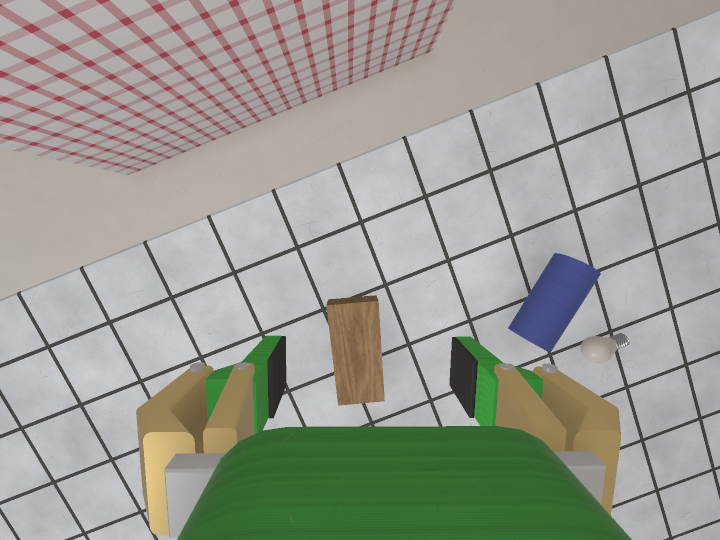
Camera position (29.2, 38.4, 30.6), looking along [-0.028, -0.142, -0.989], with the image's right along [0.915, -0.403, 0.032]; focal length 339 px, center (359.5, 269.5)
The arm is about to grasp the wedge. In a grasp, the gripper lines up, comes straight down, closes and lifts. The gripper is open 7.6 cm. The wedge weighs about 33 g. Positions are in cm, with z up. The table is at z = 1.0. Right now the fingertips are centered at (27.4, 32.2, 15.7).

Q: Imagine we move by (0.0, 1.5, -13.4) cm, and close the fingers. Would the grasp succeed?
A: No

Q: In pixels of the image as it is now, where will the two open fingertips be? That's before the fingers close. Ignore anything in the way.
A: (307, 280) and (397, 281)

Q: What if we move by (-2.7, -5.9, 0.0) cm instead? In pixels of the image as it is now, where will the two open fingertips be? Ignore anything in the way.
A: (289, 487) and (444, 486)

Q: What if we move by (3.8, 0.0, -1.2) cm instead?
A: (361, 319) and (514, 320)

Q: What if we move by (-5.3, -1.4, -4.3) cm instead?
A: (229, 386) and (356, 386)

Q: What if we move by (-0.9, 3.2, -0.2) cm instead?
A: (239, 304) and (406, 306)

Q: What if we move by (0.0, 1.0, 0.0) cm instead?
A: (277, 342) and (442, 343)

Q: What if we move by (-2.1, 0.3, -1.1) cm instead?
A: (249, 363) and (403, 363)

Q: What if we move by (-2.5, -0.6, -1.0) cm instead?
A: (249, 383) and (403, 383)

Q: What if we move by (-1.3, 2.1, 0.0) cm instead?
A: (240, 330) and (408, 331)
